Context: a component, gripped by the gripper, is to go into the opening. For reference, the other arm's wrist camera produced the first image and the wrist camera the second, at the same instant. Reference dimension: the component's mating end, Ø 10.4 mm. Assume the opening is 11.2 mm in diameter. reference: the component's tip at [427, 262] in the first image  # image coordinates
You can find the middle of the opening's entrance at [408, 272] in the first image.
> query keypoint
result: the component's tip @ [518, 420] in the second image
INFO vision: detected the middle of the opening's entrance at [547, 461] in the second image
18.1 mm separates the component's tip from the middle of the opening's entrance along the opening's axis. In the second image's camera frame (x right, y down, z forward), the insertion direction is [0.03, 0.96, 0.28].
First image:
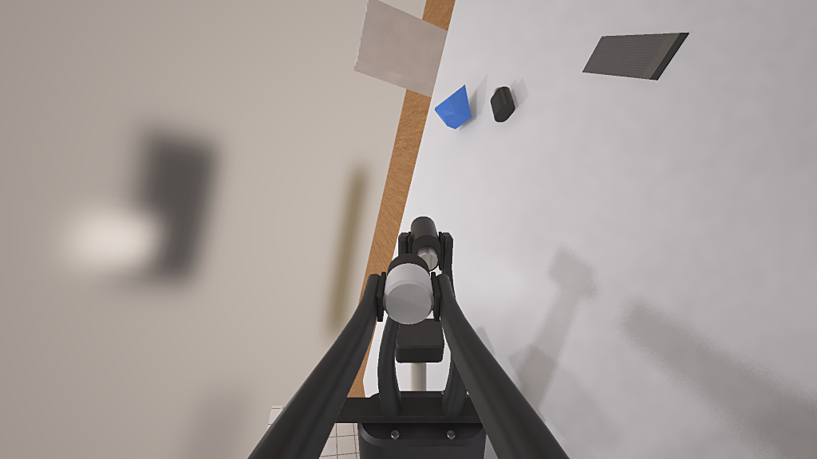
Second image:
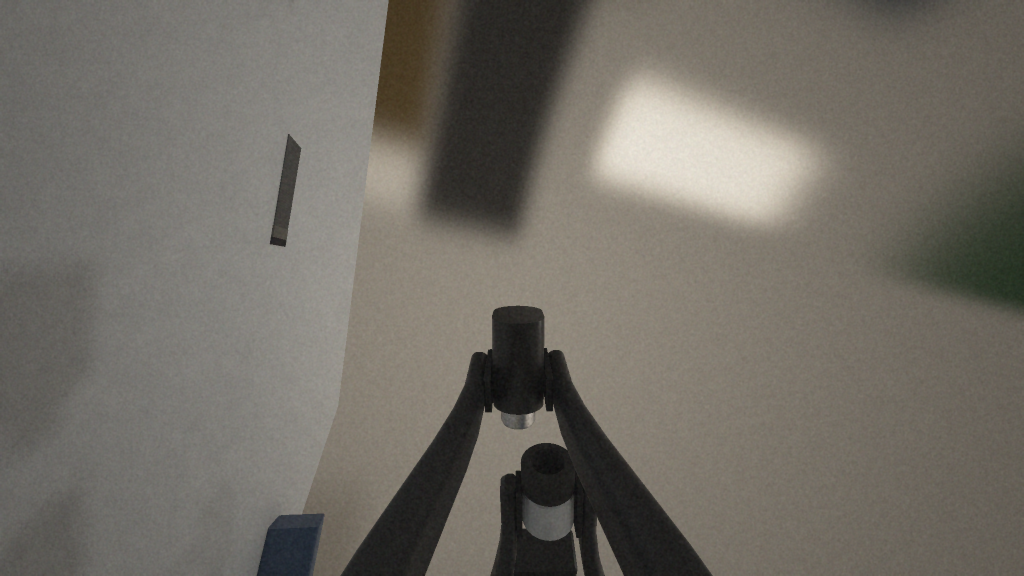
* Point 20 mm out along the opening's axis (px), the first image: [408, 254]
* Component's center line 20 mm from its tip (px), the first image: [424, 243]
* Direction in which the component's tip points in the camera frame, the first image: [0.02, 0.41, -0.91]
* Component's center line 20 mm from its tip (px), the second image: [518, 357]
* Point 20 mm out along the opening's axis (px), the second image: [547, 407]
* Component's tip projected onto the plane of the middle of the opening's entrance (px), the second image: [519, 469]
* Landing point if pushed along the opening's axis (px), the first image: [430, 279]
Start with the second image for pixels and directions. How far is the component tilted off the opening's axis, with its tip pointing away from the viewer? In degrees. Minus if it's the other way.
-7.2
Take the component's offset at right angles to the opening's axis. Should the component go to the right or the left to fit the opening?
It should go to the right.
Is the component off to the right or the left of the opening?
It's off to the left.
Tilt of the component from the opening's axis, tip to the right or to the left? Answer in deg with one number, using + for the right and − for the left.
-0.9
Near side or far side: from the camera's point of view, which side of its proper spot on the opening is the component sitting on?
Near side
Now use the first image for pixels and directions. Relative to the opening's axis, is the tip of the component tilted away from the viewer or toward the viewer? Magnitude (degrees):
7.2° away
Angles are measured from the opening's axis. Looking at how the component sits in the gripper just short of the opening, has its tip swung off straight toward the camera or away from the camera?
Its tip has swung 7.2° away from the camera.
